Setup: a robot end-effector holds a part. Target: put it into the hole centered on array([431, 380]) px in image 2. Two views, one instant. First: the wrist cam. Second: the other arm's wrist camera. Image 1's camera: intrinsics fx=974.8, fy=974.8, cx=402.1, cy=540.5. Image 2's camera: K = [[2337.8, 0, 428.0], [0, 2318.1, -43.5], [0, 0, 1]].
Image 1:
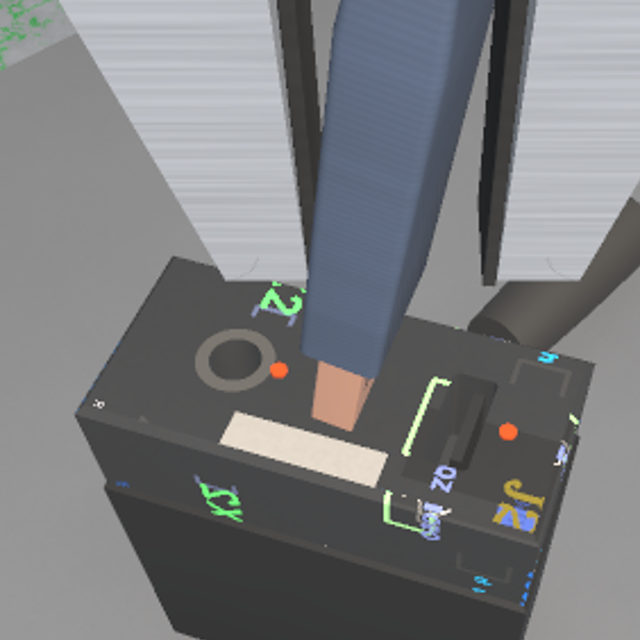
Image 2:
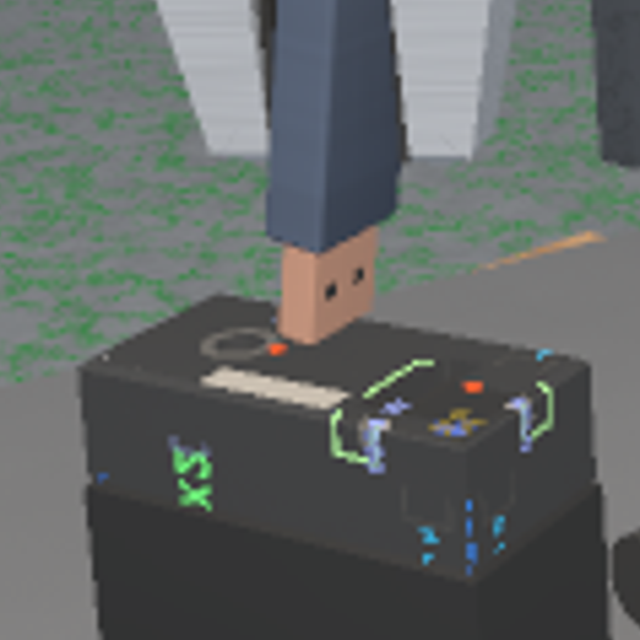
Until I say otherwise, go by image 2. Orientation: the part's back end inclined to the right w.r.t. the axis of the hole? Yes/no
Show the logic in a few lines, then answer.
Tip at (326, 322)
30 mm back along its center line: (341, 74)
If it were straight, that would be at (305, 66)
The difference has a component of 35.7 px to the right
At about 9.2 px/mm, that's 35.7 / 9.2 = 3.9 mm
Its back end leans asin(3.9 / 30) = 7° that way, so its tip points to the left
So: yes
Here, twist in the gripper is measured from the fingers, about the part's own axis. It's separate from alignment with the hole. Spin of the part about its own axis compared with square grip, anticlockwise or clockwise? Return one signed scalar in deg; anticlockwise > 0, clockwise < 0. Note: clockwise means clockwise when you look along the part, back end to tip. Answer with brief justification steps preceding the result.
Across its tip, its midline runs from (310, 316) to (342, 328)
Square in the fingers, that would run from (307, 319) to (345, 326)
So it's rolled about 19° clockwise
So: -19
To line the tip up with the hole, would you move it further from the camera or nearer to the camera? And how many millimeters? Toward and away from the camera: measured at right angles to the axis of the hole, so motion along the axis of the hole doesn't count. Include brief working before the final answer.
Image 2: tip at (326, 322), hole at (431, 380)
Image 1: tip at (350, 381), hole at (460, 420)
Let g be the gap along the axis, d the offset away from image 2's camera, and s the offset to the right in image 2
s ≈ -11.2 mm
In image 2 it looks 7.3 mm out along the axis: 0.93 g + 0.38 d + 0.01 s = 7.3
In image 1 it looks 3.2 mm out along the axis: 0.6 g + 0.73 d + 0.32 s = 3.2
Solving: g = 6.3 mm, d = 4.1 mm
So: 4.1 mm nearer
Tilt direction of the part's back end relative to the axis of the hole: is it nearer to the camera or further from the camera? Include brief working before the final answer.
If it were straight, the part would be seen about 69° from end-on
It's seen about 63° from end-on
Its back end leans 69 - 63 = 6° nearer to the camera, so its tip points further from the camera
So: nearer
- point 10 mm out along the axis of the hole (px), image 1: (465, 361)
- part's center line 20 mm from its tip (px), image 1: (375, 250)
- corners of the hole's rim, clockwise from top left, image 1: (454, 371), (499, 383), (466, 472), (420, 459)
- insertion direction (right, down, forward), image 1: [0.00, 0.49, 0.87]
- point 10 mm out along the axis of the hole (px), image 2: (425, 296)
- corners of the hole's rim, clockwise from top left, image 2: (379, 397), (443, 357), (482, 364), (419, 405)
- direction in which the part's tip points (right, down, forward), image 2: [-0.07, 0.95, 0.30]
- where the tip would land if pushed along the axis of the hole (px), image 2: (330, 375)
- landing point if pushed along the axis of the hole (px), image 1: (353, 417)
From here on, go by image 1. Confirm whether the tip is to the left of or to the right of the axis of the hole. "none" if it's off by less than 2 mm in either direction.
left
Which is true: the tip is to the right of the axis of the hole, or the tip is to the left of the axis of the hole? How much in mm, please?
12.0 mm left
